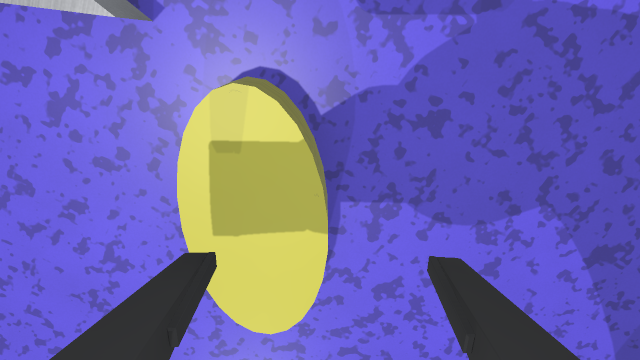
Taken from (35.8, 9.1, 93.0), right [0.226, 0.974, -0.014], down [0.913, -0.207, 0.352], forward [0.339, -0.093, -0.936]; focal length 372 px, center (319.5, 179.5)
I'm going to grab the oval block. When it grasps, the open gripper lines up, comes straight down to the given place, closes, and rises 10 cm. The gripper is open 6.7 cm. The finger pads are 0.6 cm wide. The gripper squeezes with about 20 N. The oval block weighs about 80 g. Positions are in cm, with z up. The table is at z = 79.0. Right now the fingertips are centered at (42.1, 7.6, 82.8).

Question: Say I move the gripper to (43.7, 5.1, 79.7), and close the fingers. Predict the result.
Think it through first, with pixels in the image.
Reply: Open fingertips: (194, 260) and (354, 264)
Their height above the table: 0.7 cm
Way in: clear.
The fingers overlap it by 1.5 cm from their tips.
Width at the pads: 4.5 cm
Once gripped, the pads press on it about 15° from head-on.
Weight: about 80 g
Center of mass: (259, 211), 2.5 cm horizontally from the middle of where it's gripped
The pads can hold that.
Answer: It's held firmly, and lifts cleanly.

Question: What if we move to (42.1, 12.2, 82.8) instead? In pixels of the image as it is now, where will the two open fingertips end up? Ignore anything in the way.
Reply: (358, 230) and (578, 235)

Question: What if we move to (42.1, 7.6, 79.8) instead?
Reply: (237, 216) and (407, 219)
